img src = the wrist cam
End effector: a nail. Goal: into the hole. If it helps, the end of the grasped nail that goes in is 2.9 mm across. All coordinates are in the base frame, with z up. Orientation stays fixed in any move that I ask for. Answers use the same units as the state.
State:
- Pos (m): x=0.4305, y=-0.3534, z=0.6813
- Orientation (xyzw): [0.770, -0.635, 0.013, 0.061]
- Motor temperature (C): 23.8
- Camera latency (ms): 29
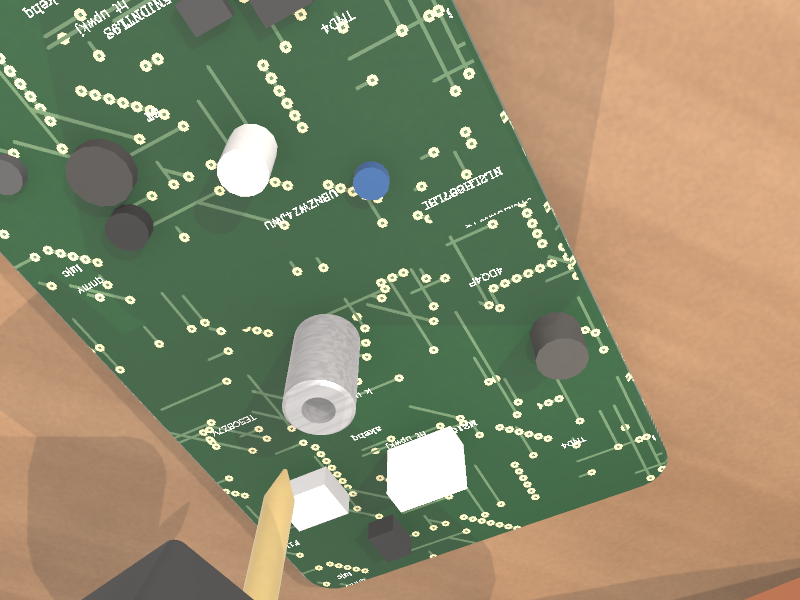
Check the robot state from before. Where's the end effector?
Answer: x=0.4305, y=-0.3534, z=0.6813

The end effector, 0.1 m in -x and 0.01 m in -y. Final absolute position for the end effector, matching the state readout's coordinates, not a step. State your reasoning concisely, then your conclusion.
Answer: Now at x=0.4305, y=-0.3534, z=0.6813
Move by x=-0.1000, y=-0.0100, z=0.0000
x: 0.4305 - 0.1000 = 0.3305
y: -0.3534 - 0.0100 = -0.3634
z: 0.6813 + 0.0000 = 0.6813
=> x=0.3305, y=-0.3634, z=0.6813

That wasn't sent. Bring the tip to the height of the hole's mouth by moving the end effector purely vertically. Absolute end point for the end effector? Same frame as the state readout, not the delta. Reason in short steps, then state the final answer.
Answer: Now at x=0.4305, y=-0.3534, z=0.6813
Move by x=0.0000, y=0.0000, z=-0.0097
x: 0.4305 + 0.0000 = 0.4305
y: -0.3534 + 0.0000 = -0.3534
z: 0.6813 - 0.0097 = 0.6716
=> x=0.4305, y=-0.3534, z=0.6716
